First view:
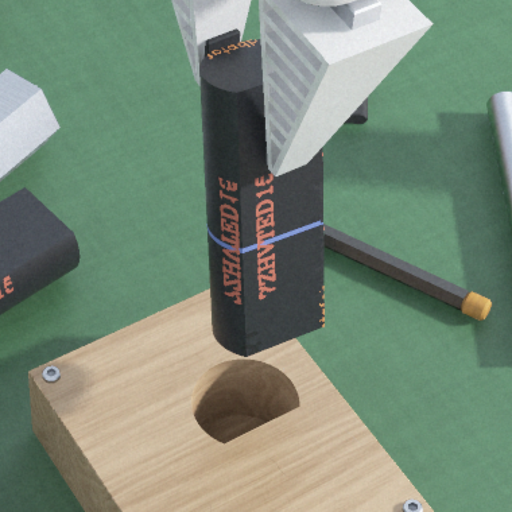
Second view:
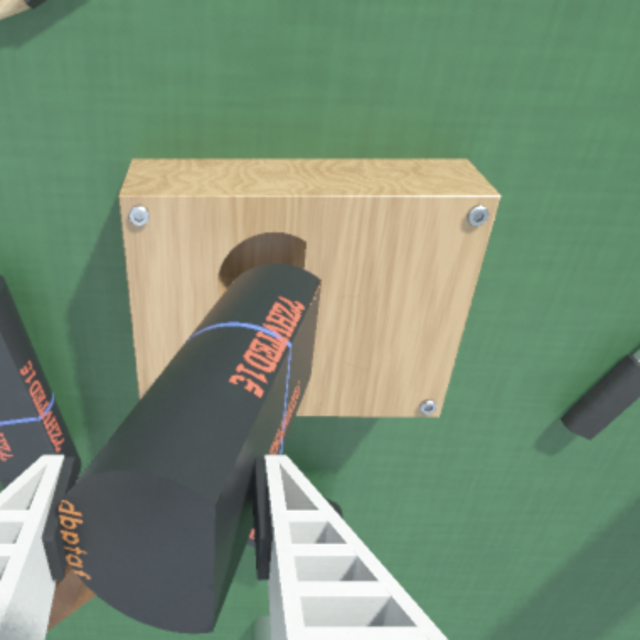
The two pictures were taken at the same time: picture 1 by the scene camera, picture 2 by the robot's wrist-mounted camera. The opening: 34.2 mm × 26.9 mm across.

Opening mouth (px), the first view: [245, 402]
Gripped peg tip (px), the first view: [268, 326]
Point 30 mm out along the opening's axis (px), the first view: [250, 344]
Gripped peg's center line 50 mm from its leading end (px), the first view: [264, 182]
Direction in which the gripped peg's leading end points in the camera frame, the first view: [0.05, 0.86, 0.51]
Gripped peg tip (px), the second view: [279, 325]
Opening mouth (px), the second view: [271, 284]
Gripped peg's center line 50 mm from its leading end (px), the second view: [224, 428]
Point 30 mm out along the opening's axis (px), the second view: [277, 335]
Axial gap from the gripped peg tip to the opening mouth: 0.0351 m
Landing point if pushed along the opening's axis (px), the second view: [272, 266]
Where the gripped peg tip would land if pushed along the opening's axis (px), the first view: [261, 394]
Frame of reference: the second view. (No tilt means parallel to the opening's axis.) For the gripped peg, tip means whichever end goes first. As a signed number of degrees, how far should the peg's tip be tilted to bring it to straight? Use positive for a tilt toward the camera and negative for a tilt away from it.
+8°
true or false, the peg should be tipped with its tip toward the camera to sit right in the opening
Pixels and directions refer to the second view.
true
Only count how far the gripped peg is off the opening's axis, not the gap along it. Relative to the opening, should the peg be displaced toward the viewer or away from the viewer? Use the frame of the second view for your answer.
Away from the viewer
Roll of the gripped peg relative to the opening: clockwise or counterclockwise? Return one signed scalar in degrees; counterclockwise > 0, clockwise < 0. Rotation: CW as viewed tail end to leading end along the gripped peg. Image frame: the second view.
0
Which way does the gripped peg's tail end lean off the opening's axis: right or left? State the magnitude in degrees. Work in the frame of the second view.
Left, 16 degrees
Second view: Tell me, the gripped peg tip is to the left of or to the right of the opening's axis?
Right
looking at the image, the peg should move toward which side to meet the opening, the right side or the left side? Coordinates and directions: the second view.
the left side
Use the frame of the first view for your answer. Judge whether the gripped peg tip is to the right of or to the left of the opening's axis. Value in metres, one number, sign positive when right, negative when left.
0.0049
